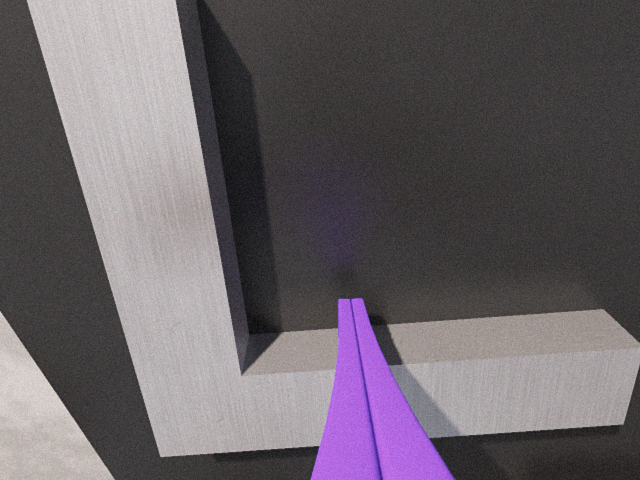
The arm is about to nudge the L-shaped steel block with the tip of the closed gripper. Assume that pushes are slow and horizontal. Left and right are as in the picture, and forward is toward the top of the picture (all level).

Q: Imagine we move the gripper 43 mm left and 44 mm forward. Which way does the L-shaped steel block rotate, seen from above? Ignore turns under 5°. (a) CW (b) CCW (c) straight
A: b

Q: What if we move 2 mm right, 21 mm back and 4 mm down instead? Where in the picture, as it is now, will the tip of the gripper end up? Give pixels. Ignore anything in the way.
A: [352, 366]

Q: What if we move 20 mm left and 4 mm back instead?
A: [270, 324]

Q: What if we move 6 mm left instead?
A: [326, 311]

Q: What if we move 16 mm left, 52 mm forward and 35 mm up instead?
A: [262, 126]
